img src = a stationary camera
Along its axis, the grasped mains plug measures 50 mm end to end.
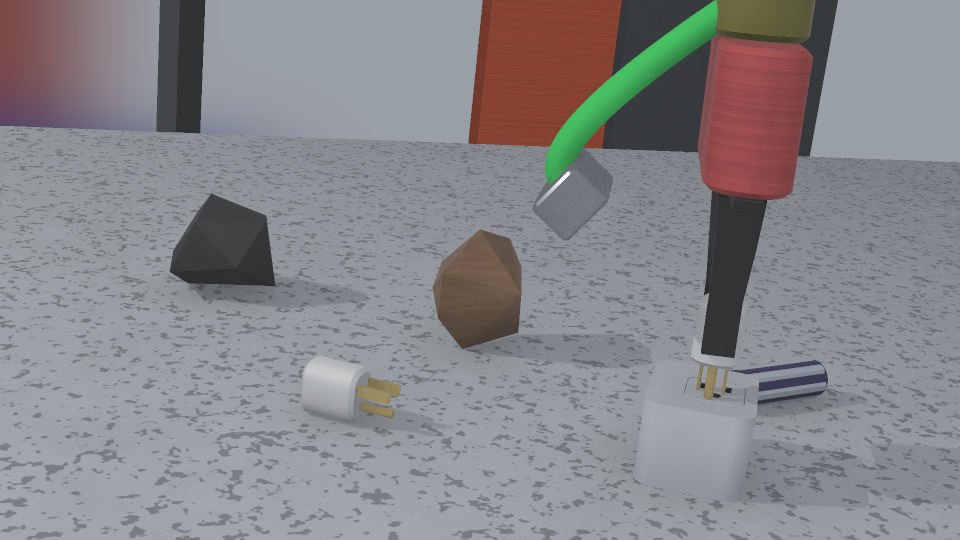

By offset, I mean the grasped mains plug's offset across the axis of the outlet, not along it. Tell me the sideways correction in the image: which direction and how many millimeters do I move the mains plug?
Right, 2.8 mm

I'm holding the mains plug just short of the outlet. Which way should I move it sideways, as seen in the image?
Right.

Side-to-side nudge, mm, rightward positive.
2.8 mm

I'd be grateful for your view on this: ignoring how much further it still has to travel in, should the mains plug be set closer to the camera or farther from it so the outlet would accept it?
farther

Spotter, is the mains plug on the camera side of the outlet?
Yes
